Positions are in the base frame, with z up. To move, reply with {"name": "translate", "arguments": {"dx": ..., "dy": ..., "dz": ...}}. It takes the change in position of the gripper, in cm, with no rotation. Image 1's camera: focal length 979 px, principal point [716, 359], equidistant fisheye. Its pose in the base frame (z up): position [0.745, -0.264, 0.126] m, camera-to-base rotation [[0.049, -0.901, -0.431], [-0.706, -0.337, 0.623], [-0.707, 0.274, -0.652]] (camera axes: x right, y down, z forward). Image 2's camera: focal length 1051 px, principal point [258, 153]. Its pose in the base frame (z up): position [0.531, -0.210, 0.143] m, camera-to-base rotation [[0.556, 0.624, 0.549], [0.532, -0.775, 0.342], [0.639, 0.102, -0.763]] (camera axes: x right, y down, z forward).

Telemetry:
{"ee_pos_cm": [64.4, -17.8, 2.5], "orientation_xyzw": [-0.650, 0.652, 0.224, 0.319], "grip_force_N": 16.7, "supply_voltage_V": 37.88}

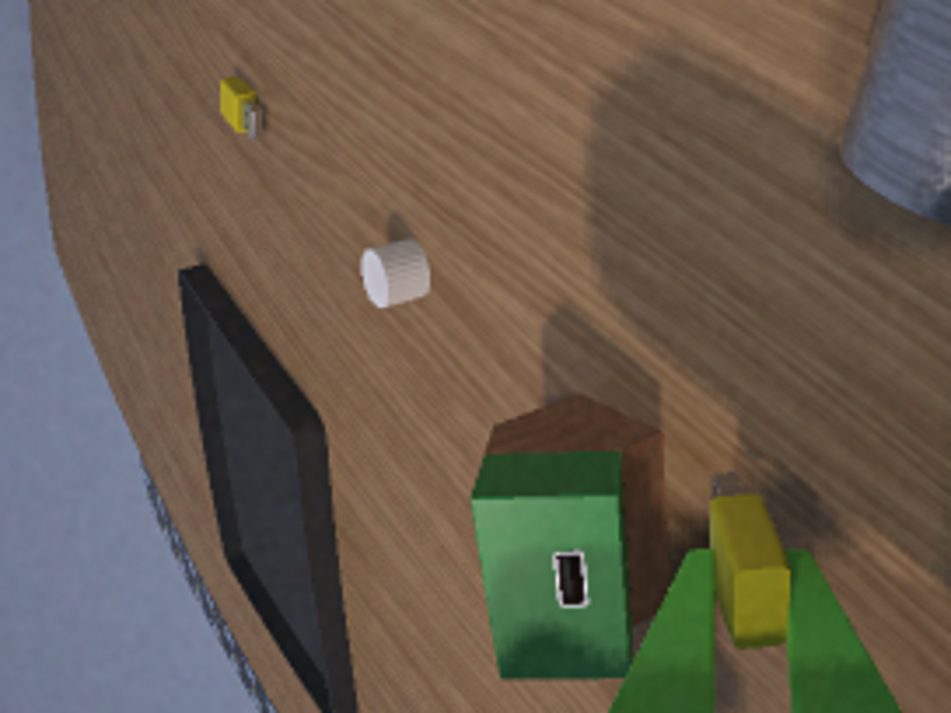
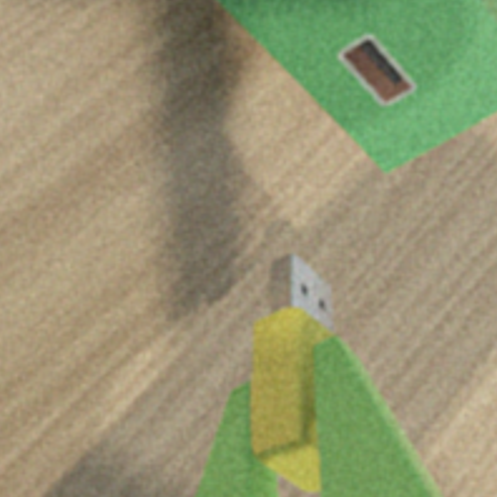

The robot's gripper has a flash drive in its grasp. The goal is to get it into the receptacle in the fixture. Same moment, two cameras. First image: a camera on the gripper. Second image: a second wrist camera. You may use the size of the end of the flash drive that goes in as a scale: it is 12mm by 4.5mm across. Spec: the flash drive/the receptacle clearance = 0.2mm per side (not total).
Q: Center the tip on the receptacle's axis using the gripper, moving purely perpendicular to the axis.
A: {"name": "translate", "arguments": {"dx": -2.4, "dy": 1.8, "dz": 2.3}}

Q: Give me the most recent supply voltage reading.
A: 37.88 V

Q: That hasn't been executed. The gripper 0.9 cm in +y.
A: {"name": "translate", "arguments": {"dx": 0.0, "dy": 0.9, "dz": 0.0}}
